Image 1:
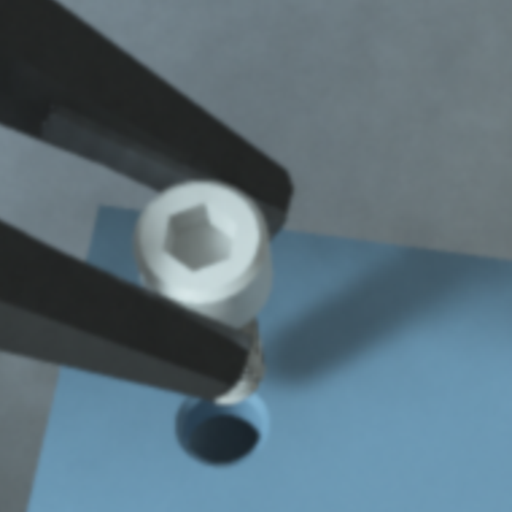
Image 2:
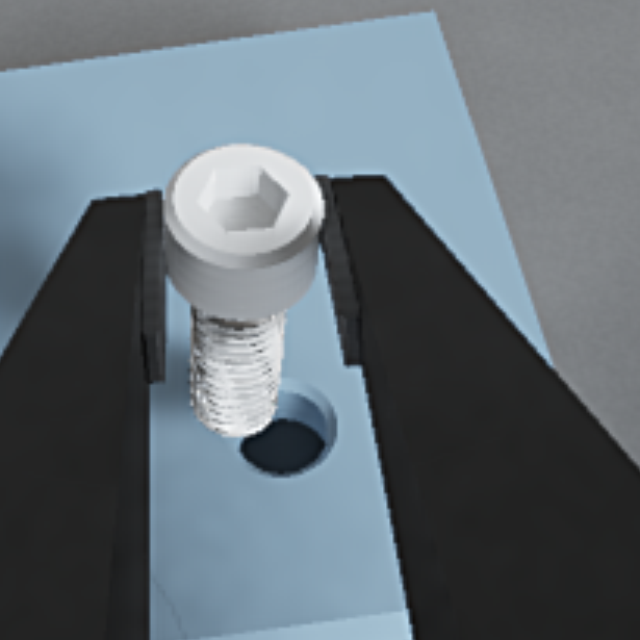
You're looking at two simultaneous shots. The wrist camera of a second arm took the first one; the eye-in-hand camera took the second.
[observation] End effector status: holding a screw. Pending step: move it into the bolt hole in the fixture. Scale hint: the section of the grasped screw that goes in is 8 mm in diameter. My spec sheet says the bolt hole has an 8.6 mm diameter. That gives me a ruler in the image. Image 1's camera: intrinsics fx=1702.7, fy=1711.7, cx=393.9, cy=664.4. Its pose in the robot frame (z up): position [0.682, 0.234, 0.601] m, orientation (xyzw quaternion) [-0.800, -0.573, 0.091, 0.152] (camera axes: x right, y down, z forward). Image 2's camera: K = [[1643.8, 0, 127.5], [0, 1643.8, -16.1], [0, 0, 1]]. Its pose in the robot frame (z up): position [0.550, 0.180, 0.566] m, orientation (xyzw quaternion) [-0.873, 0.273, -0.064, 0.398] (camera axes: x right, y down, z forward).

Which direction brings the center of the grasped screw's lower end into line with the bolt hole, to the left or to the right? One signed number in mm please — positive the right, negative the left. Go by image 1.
-1.4

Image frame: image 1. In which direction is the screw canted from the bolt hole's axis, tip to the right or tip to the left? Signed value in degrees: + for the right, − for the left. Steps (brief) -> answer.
Tip at (228, 371)
20 mm back along its center line: (208, 280)
If it were straight, that would be at (215, 264)
The difference has a component of 9.0 px to the left
At about 10.45 px/mm, that's 9.0 / 10.45 = 0.9 mm
Its tail end leans asin(0.9 / 20) = 3° that way, so its tip points to the right
Final answer: +3

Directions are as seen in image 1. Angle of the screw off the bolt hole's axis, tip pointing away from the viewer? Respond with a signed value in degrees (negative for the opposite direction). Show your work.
If it were straight, the screw would be seen about 30° from end-on
It's seen about 26° from end-on
Its tail end leans 30 - 26 = 4° toward the viewer, so its tip points away from the viewer
Final answer: +4

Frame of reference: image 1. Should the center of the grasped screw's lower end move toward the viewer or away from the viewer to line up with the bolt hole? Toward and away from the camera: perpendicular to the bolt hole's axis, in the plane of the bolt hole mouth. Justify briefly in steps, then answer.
Image 1: tip at (228, 371), bolt hole at (222, 424)
Image 2: tip at (233, 399), bolt hole at (280, 426)
Let g be the gap along the axis, d the offset away from image 1's camera, and s the offset to the right in image 1
s ≈ 1.4 mm
In image 1 it looks 5.5 mm out along the axis: 0.48 g + 0.88 d - 0.01 s = 5.5
In image 2 it looks 2.5 mm out along the axis: 0.53 g - 0.31 d + 0.79 s = 2.5
Solving: g = 4.8 mm, d = 3.7 mm
Final answer: Toward

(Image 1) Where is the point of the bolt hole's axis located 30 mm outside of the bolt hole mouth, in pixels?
(201, 268)

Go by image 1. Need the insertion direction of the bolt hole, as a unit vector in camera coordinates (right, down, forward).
[-0.03, 0.35, 0.94]

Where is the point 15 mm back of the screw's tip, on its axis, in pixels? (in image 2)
(238, 299)

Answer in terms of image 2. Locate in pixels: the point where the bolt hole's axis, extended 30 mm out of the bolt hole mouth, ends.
(263, 215)

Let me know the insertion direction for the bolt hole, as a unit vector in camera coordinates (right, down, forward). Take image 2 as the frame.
[0.11, 0.73, 0.67]

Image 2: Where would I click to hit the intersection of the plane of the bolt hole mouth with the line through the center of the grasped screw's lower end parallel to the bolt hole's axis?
(236, 429)

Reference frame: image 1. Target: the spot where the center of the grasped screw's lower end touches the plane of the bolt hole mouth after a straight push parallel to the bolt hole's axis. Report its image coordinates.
(231, 393)

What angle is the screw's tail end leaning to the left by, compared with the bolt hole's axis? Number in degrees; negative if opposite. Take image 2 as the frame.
-5

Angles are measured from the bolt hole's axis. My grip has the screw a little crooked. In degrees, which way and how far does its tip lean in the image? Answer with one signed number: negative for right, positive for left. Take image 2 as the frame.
5°
